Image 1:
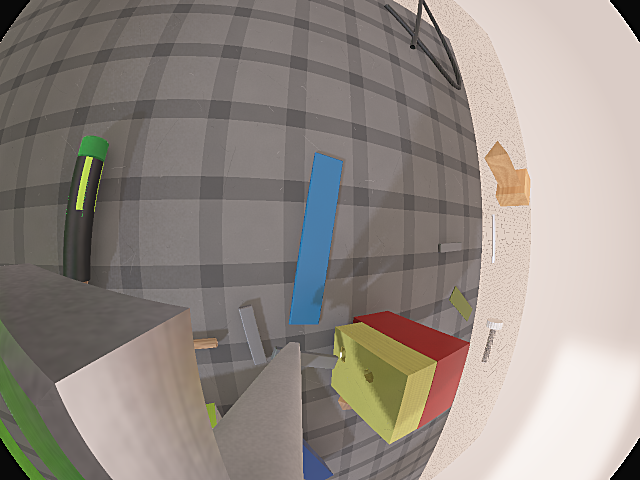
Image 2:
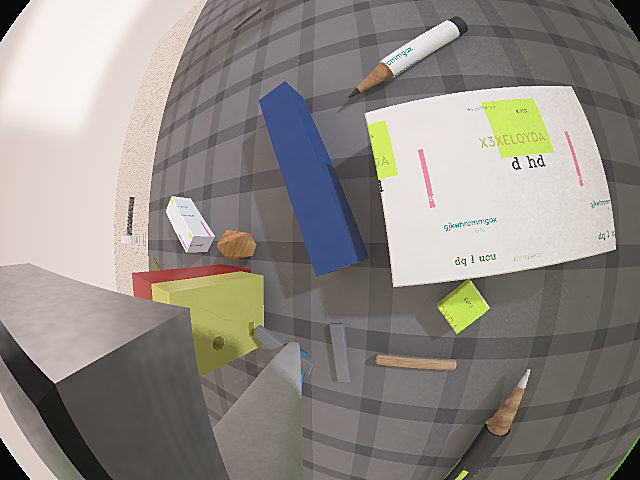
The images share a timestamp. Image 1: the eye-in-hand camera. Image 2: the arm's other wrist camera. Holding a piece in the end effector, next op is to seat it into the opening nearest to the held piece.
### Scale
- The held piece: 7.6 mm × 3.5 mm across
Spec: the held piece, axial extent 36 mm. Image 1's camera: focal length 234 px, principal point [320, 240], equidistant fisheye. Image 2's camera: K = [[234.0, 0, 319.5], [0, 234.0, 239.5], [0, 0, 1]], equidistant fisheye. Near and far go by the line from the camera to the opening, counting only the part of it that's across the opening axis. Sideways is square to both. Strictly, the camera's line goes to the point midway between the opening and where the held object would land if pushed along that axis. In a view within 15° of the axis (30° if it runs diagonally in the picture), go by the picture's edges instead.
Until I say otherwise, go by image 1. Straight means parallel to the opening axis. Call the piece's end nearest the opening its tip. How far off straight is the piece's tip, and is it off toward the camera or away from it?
11.5°, away from the camera
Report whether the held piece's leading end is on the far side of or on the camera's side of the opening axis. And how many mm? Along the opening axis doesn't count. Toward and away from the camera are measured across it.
camera's side, 1.1 mm
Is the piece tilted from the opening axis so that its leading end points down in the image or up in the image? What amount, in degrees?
down, 15.3°
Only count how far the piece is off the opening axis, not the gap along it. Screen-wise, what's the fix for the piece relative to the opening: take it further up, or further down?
Take it further up on the screen.
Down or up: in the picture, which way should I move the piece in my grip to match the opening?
up
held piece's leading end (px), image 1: [335, 362]
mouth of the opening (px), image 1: [342, 354]
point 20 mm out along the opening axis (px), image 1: [310, 361]
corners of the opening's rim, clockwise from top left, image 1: [341, 346], [345, 349], [344, 362], [340, 359]
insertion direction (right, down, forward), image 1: [0.90, 0.03, 0.43]
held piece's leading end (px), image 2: [257, 330]
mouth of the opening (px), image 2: [252, 329]
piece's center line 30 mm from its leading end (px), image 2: [301, 362]
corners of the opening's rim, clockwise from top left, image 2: [248, 323], [254, 321], [254, 335], [249, 337]
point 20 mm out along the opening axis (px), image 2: [280, 339]
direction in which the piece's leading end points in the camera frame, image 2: [-0.83, -0.37, 0.43]
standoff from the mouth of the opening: 6.2 mm
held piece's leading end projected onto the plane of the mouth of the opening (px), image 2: [248, 327]
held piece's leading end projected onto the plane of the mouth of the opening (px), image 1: [345, 359]
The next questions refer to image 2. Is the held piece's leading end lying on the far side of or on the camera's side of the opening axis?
camera's side
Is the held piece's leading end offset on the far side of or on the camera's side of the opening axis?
camera's side
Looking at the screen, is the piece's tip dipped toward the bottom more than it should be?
No
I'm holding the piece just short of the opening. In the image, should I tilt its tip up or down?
Down
